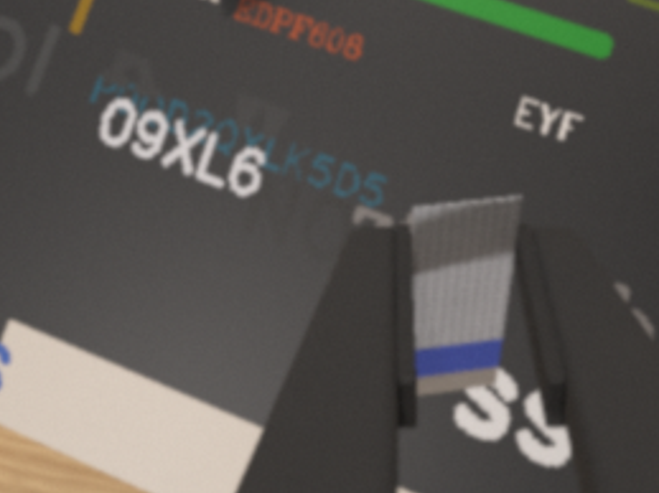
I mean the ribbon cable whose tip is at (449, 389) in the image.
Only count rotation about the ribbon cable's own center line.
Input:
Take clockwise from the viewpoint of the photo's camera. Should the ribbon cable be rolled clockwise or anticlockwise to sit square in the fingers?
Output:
Clockwise

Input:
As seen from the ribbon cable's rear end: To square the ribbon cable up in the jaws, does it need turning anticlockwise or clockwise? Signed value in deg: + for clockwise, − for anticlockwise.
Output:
+9
